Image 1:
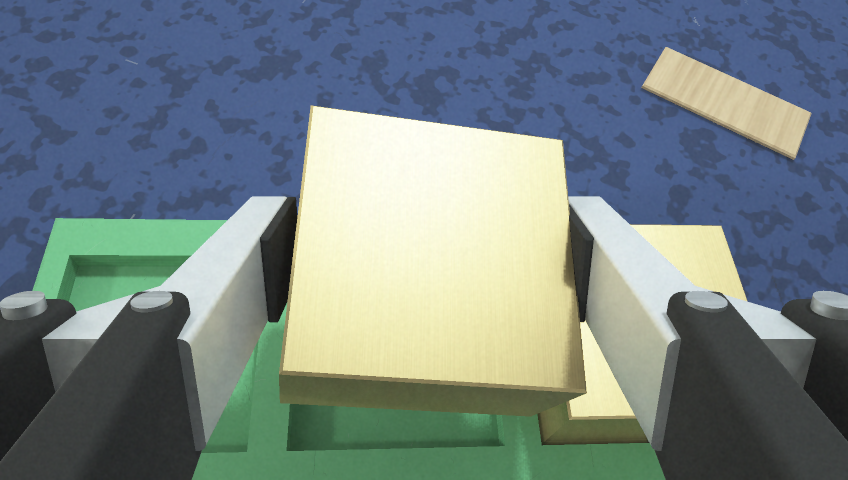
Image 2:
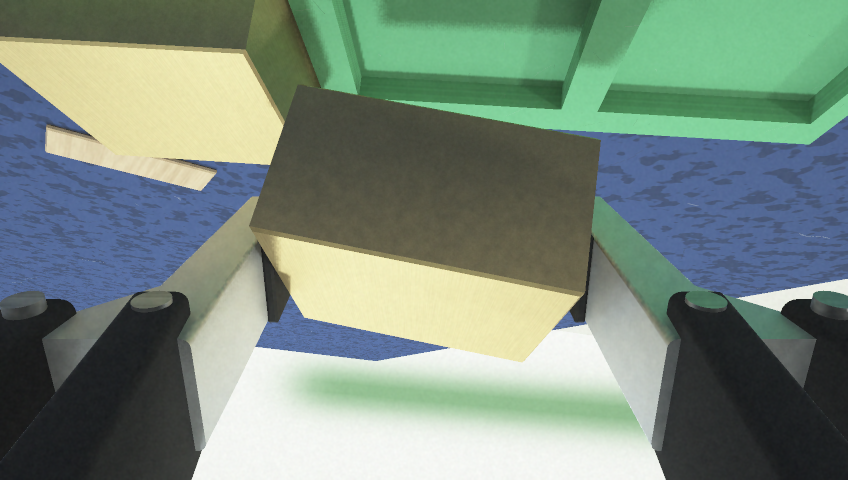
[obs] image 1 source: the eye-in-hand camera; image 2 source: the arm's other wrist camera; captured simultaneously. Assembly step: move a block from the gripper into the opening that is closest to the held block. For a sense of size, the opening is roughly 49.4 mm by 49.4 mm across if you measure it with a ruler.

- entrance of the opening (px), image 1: (395, 344)
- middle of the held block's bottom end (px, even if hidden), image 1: (412, 290)
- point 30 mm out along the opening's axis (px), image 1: (403, 291)
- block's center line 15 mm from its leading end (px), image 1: (427, 263)
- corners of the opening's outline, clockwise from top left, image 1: (300, 256), (485, 257), (505, 446), (286, 451)
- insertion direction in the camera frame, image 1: [-0.09, 0.52, 0.85]
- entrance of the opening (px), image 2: (461, 44)
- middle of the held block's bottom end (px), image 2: (440, 181)
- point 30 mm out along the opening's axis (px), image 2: (450, 180)
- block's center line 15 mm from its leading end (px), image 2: (424, 253)
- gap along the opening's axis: 30.3 mm
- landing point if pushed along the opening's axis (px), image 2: (451, 43)
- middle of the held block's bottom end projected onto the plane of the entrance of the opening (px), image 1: (403, 344)

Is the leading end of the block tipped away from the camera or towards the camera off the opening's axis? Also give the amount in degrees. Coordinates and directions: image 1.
5° away

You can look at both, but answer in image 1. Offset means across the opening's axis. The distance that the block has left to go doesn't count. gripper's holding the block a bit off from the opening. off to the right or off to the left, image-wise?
to the right

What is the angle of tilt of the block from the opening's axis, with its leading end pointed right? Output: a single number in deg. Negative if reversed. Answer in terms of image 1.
-7

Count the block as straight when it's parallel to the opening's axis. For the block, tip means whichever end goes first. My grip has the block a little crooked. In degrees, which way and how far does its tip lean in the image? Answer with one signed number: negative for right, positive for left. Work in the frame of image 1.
7°

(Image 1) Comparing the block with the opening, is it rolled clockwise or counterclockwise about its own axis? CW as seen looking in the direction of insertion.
clockwise

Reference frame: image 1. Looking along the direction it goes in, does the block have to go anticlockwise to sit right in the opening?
Yes

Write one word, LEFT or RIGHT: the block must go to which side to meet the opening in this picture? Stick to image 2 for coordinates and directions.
RIGHT
